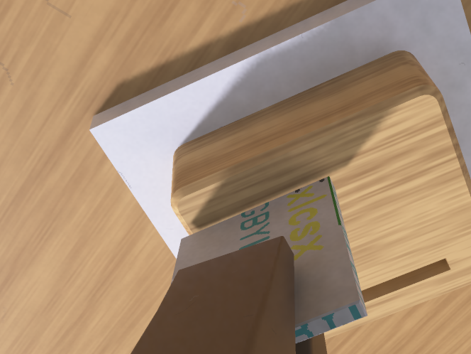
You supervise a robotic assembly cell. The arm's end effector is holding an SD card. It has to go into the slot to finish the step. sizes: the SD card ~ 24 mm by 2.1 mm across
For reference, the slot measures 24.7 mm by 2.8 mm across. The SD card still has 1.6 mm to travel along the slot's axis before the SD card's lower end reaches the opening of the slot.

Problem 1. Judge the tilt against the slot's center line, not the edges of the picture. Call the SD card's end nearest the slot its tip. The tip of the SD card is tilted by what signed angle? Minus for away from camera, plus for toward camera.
-11°

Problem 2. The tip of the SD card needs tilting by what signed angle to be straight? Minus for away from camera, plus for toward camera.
+11°

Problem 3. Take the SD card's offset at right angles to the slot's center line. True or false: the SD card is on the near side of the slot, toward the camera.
True

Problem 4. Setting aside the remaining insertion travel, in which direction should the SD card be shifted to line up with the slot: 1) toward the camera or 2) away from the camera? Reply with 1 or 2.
2

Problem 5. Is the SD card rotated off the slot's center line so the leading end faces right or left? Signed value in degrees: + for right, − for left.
2

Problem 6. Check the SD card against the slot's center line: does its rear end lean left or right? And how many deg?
Left, 2 degrees

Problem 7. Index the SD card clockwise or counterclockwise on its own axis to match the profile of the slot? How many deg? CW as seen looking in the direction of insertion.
Clockwise, 1 degree

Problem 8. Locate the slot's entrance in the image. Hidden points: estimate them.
(377, 291)

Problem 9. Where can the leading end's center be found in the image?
(257, 213)

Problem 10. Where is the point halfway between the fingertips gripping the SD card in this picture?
(249, 279)

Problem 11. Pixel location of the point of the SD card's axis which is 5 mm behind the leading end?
(256, 228)

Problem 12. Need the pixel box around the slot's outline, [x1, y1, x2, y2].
[305, 257, 450, 323]

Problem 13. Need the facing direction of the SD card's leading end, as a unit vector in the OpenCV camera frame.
[0.00, -0.35, 0.94]

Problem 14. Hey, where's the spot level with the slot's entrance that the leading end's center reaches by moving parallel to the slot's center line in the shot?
(256, 207)

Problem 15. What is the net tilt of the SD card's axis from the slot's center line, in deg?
11 degrees

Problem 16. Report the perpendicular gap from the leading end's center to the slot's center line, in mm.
27 mm
